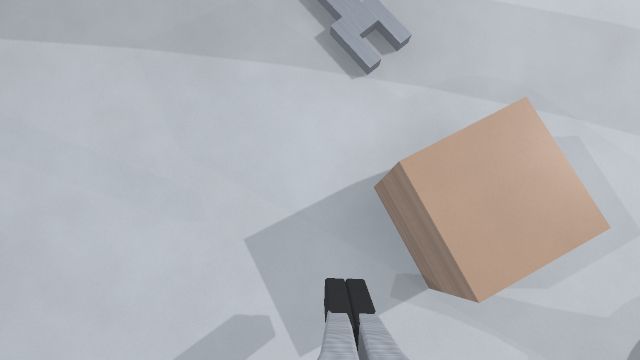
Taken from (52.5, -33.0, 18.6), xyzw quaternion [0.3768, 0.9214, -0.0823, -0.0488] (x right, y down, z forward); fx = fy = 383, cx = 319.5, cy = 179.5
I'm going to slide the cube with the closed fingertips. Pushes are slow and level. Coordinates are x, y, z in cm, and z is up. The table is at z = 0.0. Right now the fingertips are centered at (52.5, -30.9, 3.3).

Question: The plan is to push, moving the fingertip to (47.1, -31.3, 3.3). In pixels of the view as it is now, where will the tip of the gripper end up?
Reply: (429, 189)

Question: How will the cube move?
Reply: It slides, and turns clockwise by about 25° (seen from above).
